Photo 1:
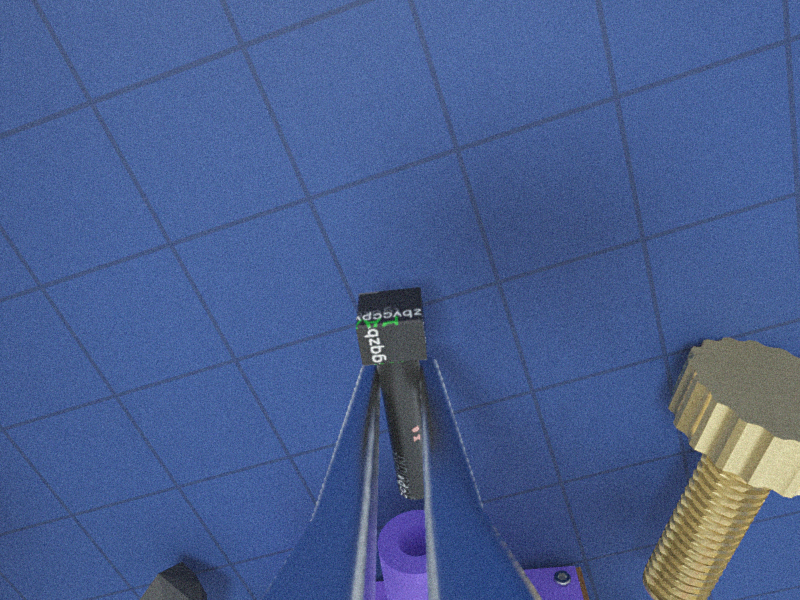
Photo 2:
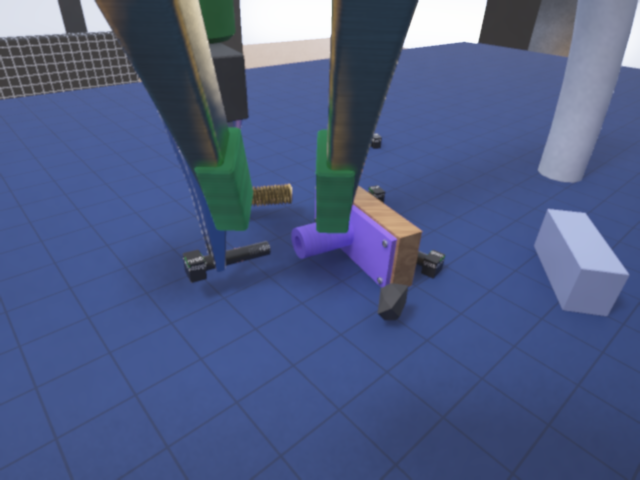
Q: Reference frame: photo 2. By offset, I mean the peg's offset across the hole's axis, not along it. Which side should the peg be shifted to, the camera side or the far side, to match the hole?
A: The camera side, 0.7 mm.
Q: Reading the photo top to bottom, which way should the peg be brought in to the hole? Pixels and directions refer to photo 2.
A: Toward the bottom
